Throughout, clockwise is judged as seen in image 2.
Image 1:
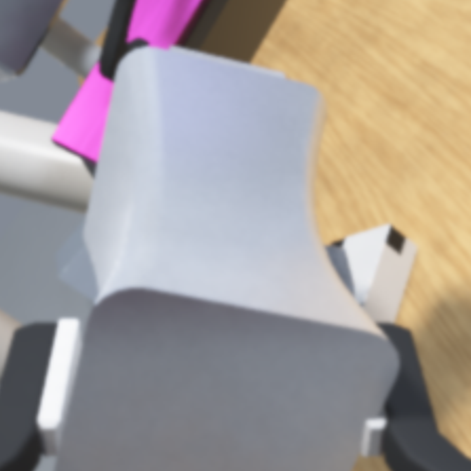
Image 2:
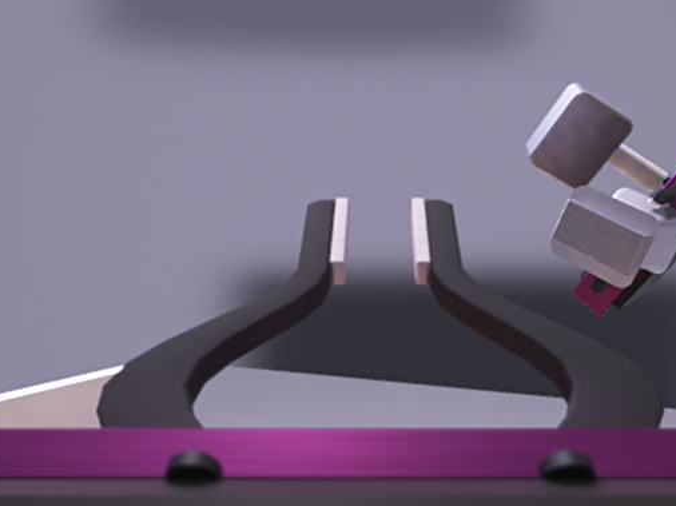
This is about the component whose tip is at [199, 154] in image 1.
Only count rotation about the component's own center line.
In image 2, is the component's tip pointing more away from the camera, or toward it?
Toward

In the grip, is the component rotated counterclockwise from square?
Yes
